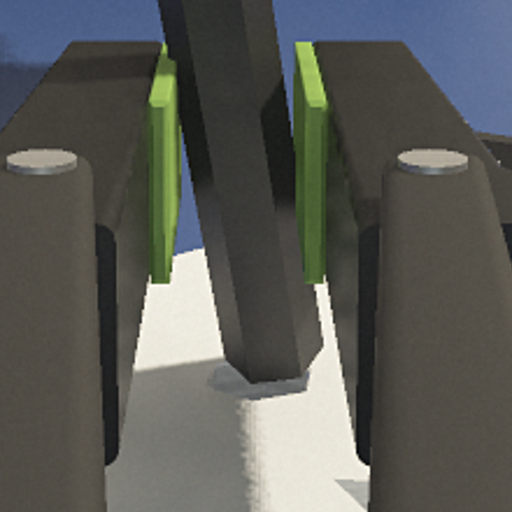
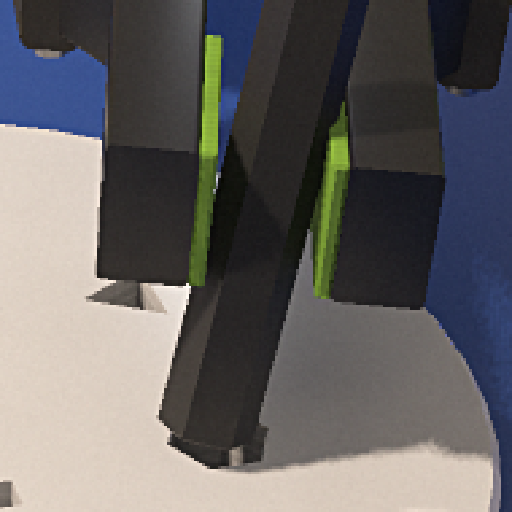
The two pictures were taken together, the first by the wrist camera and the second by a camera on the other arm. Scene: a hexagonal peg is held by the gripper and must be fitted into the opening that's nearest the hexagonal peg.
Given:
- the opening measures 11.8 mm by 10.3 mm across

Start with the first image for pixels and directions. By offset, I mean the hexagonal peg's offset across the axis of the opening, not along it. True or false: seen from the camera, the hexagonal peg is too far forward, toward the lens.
False
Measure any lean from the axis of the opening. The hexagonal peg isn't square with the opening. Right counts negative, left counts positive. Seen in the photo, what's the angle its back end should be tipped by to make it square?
-8°
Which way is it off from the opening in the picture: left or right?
Right
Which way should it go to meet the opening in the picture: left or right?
Left
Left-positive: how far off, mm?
-1.7 mm
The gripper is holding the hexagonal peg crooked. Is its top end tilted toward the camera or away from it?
toward
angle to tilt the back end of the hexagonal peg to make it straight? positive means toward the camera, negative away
-17°
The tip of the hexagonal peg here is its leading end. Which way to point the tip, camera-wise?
Toward the camera.
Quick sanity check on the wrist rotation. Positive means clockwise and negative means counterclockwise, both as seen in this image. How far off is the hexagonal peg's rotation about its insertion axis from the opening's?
23°
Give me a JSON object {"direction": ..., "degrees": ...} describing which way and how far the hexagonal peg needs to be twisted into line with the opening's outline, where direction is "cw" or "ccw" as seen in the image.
{"direction": "ccw", "degrees": 23}
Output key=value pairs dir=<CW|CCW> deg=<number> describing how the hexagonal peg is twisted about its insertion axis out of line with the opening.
dir=CW deg=23
